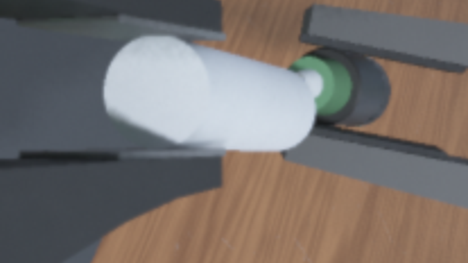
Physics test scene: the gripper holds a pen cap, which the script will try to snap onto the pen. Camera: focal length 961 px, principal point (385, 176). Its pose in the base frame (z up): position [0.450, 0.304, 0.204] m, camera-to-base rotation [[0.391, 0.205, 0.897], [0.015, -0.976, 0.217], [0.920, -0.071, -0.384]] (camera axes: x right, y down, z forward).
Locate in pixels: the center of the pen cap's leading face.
(276, 109)

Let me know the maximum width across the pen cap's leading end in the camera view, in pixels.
82

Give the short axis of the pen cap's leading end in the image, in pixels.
78

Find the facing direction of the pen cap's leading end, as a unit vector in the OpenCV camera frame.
[0.21, -0.02, 0.98]

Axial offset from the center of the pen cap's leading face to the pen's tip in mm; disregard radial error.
7.9 mm

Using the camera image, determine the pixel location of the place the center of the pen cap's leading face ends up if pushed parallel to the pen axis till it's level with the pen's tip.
(290, 110)

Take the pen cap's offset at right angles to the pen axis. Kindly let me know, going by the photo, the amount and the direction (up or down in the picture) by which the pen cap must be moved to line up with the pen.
Up, 5.7 mm

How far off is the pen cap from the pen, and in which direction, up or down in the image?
5.7 mm down

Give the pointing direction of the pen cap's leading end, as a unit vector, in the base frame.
[0.95, 0.24, -0.18]

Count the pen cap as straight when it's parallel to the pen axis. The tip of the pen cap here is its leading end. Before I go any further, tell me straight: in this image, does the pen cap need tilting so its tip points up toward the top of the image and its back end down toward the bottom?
Yes

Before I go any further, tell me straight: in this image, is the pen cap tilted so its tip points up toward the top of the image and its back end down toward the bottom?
No

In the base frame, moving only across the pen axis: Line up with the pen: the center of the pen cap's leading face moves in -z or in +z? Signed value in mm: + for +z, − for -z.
+2.0

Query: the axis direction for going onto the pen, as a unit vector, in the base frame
[0.96, 0.26, -0.13]

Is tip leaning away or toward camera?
away

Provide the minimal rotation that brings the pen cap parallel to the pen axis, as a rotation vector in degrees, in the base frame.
[1, -3, 1]

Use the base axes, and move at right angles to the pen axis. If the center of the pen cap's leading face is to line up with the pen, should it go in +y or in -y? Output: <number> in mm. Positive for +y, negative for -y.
+5.3

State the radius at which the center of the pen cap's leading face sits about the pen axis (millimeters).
5.8

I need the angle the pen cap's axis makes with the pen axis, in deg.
3.1
